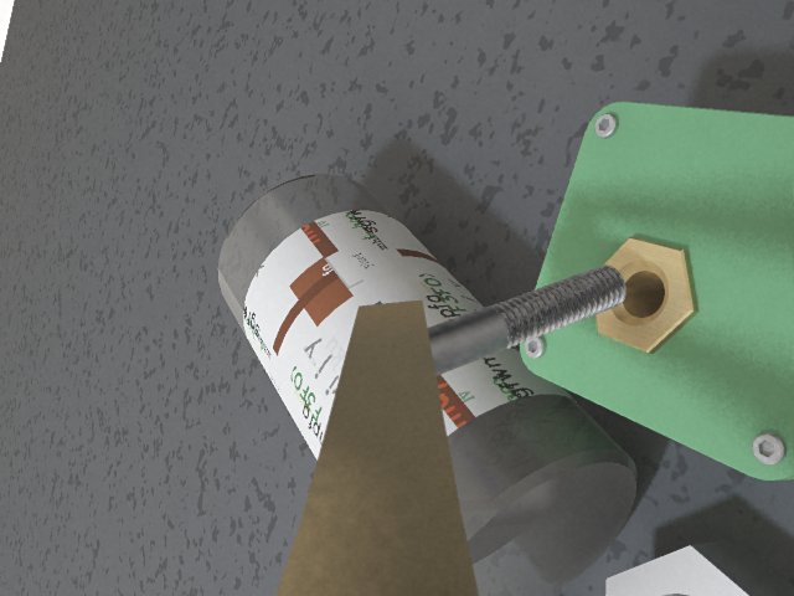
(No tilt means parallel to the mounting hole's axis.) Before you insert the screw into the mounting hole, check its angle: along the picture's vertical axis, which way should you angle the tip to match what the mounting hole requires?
Down
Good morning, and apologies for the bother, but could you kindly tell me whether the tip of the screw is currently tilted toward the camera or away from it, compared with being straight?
Toward
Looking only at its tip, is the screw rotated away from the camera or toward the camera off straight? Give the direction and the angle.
Toward the camera, 10°
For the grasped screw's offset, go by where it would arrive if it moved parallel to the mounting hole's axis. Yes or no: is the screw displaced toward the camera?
No
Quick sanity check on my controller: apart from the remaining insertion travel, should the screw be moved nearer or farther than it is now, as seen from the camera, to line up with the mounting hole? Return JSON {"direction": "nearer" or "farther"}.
{"direction": "nearer"}
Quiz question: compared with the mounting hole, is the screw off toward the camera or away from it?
Away from it
